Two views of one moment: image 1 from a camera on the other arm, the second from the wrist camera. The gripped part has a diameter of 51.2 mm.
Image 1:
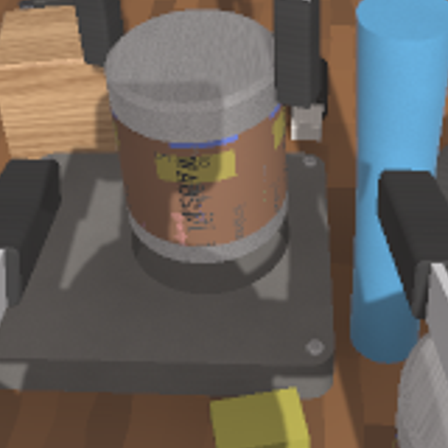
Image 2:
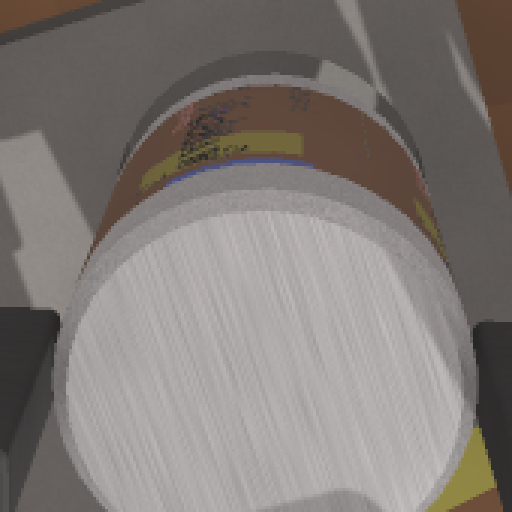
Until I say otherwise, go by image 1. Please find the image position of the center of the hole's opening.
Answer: (210, 231)

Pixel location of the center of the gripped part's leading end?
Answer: (207, 207)

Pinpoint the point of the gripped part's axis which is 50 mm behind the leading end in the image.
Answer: (195, 82)

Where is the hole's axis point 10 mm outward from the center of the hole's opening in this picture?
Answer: (208, 209)

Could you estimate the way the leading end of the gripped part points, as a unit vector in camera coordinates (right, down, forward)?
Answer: [0.07, 0.83, 0.55]

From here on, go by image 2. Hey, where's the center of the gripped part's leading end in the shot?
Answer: (270, 225)

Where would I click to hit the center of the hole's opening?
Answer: (271, 202)

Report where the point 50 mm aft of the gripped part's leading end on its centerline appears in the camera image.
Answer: (265, 359)

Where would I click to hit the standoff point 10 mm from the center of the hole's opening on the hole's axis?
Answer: (270, 222)

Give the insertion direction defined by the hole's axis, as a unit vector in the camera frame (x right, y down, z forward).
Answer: [0.03, -0.27, 0.96]

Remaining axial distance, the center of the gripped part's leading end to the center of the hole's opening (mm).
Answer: 11 mm

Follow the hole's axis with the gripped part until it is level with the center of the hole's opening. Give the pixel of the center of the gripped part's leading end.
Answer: (271, 203)

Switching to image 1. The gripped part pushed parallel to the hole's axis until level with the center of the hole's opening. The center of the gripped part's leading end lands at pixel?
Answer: (210, 231)
